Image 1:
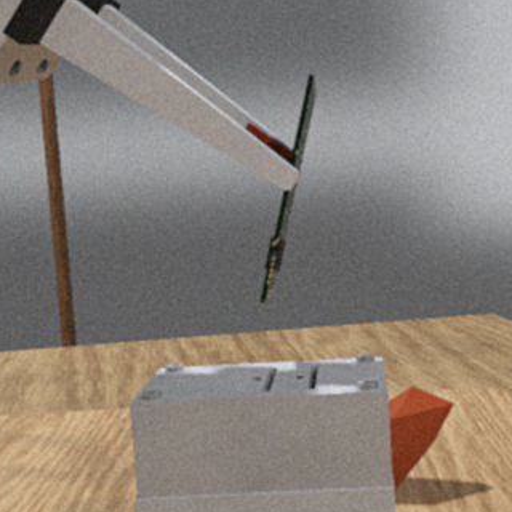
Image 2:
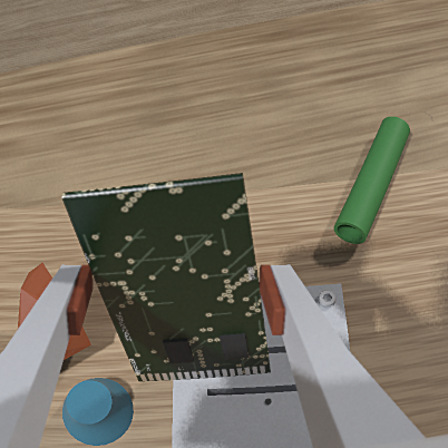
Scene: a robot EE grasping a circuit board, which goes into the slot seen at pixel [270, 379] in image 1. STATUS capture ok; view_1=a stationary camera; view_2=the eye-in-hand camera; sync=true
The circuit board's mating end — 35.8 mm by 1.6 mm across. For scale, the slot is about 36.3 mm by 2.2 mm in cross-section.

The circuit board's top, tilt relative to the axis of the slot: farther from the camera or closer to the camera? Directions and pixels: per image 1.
Farther
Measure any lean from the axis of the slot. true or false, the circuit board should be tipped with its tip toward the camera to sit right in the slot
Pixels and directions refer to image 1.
false
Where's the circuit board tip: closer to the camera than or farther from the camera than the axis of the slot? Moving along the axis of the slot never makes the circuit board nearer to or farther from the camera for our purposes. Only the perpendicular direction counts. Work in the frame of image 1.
Farther
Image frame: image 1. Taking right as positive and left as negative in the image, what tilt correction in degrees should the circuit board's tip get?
15.8°
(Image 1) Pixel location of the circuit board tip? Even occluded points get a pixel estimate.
(266, 301)
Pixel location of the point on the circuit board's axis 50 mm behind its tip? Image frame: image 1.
(300, 142)
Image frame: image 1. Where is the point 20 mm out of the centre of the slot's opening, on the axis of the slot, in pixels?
(266, 312)
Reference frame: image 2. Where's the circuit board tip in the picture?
(203, 376)
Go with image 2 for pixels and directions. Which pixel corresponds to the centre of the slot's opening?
(267, 389)
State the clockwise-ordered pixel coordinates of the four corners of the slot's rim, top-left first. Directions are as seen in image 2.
(207, 388), (326, 381), (327, 388), (207, 395)
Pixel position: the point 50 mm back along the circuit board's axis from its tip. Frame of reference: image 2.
(168, 251)
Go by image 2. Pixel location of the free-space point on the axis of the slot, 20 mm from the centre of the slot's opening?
(270, 370)
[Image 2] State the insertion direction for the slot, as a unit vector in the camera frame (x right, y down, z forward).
[0.09, 0.67, 0.73]
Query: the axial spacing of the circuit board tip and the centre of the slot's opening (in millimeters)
21.4 mm
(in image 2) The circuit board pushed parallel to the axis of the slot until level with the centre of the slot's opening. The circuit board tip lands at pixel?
(207, 395)
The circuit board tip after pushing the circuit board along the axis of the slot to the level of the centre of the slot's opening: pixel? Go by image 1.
(270, 368)
